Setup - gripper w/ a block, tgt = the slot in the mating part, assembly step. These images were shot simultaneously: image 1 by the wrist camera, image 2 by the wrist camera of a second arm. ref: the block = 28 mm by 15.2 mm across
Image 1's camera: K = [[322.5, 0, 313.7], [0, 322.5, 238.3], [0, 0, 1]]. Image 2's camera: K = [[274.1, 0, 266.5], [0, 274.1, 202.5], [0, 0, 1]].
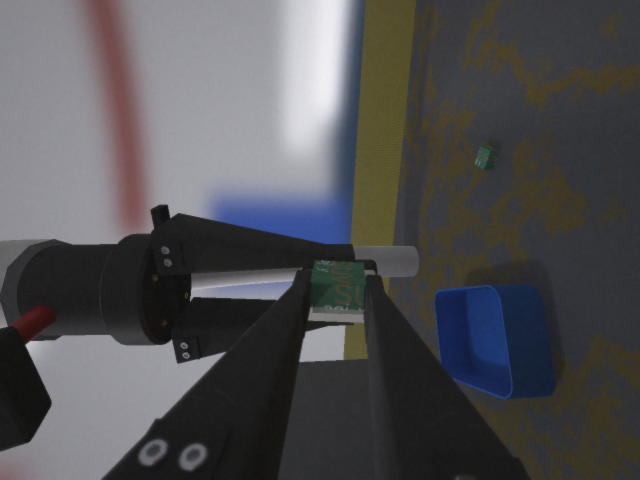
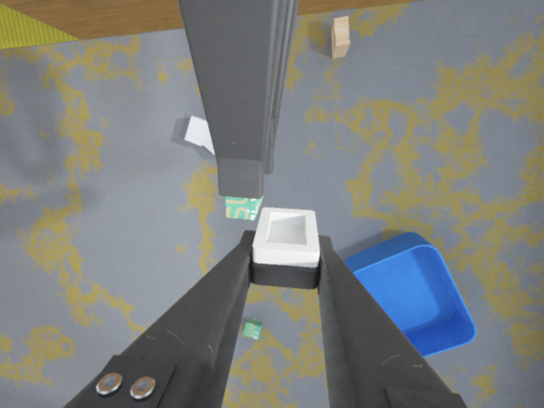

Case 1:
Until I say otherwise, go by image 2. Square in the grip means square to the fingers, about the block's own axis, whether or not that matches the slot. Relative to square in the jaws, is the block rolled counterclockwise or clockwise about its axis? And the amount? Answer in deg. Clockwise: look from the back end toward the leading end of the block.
Counterclockwise, 1°

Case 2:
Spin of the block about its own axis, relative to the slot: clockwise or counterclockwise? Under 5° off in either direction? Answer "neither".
neither

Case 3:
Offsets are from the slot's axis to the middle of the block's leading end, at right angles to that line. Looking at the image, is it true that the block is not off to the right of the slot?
Yes

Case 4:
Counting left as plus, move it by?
-23.9 mm

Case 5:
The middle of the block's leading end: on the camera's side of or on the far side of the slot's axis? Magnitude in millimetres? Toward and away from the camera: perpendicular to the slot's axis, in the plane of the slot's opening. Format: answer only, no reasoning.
Far side, 2.4 mm

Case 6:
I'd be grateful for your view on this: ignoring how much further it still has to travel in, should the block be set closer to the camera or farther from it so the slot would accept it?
closer
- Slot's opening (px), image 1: [338, 299]
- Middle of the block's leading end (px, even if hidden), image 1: [338, 272]
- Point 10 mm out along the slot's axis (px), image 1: [338, 307]
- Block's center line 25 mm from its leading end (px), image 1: [337, 294]
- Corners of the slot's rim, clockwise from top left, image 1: [311, 283], [366, 285], [365, 314], [312, 312]
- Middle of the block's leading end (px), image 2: [246, 208]
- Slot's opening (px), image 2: [287, 226]
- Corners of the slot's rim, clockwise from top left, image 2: [271, 212], [305, 214], [307, 245], [265, 242]
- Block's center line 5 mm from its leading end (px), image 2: [246, 199]
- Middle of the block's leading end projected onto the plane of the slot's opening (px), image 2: [246, 223]
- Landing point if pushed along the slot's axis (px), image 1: [339, 265]
